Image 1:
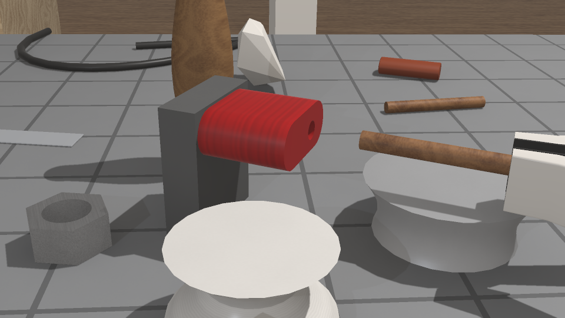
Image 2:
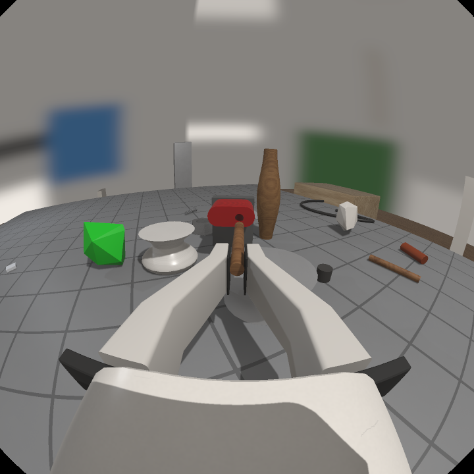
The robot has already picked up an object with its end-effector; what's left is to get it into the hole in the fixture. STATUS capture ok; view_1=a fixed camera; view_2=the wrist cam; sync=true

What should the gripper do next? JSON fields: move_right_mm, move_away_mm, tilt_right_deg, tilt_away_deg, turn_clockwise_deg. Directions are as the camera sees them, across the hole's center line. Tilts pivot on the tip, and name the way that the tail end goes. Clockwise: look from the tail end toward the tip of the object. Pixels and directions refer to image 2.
{"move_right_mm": -0.6, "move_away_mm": -0.8, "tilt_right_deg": 0, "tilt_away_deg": 0, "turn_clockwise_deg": 0}
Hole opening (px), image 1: (311, 130)
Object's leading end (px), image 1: (361, 139)
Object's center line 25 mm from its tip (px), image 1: (419, 149)
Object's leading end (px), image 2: (239, 226)
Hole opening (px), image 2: (239, 218)
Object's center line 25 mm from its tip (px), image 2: (238, 236)
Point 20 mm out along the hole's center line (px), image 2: (238, 224)
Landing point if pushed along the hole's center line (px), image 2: (239, 218)
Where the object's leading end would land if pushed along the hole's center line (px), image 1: (311, 131)
